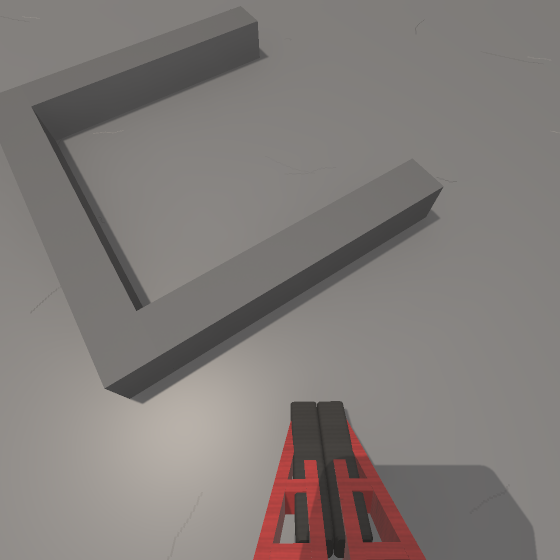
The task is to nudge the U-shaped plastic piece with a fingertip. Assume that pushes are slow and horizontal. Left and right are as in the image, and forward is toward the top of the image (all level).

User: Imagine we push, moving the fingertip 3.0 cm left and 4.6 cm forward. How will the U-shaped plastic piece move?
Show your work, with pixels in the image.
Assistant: The push goes from (316, 409) to (226, 273).
In the image, it goes mostly up.
The center of mass is at (161, 173). Projected to the push's height, it's at (162, 177).
The push's line passes through the center of mass.
Pushing up, through the center of mass, slides it with almost no turn.
Answer: It slides along with almost no turn.
